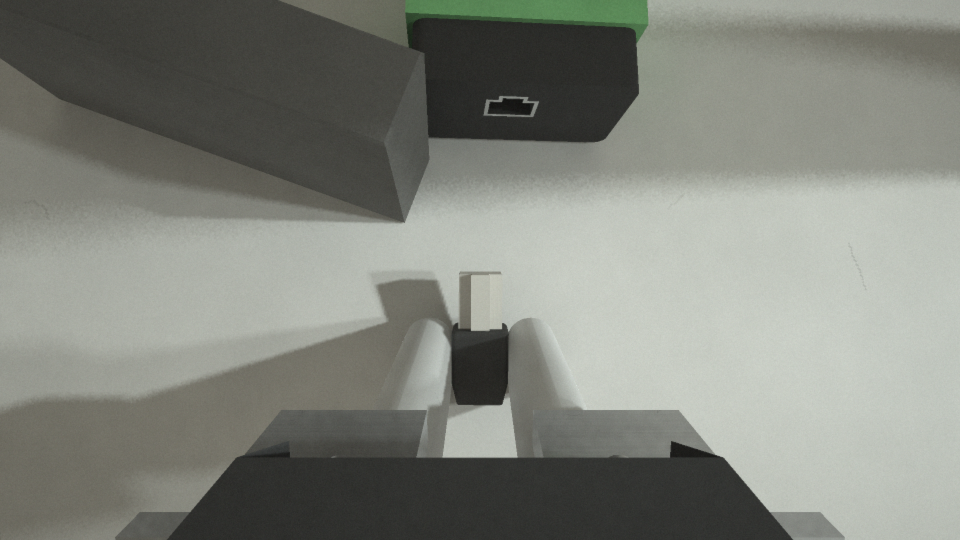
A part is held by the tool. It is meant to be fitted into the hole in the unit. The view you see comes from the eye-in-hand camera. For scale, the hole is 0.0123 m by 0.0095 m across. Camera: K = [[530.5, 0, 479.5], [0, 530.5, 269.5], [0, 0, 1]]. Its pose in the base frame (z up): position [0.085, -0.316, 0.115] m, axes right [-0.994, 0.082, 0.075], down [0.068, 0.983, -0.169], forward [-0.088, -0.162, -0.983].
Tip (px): [480, 272]
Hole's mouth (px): [510, 108]
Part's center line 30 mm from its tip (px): [479, 380]
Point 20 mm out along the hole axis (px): [511, 177]
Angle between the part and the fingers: 85°
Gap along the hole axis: 46 mm
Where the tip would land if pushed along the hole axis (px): [480, 115]

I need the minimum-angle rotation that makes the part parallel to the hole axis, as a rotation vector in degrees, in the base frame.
[16, -1, -1]

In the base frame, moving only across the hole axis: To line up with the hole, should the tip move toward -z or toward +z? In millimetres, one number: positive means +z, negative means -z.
5

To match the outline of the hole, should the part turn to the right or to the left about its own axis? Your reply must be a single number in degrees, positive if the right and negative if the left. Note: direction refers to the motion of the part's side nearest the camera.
4

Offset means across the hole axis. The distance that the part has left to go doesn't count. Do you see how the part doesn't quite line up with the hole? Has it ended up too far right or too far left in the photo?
It's ended up too far left.

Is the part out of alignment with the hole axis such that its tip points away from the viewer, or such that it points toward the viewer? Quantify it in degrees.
Toward, 16°

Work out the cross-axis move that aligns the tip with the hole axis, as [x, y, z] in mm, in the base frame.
[-8.0, 0.7, 4.8]

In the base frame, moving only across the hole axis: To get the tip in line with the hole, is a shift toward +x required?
No

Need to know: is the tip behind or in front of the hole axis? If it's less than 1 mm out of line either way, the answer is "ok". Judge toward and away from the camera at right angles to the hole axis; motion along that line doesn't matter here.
Behind
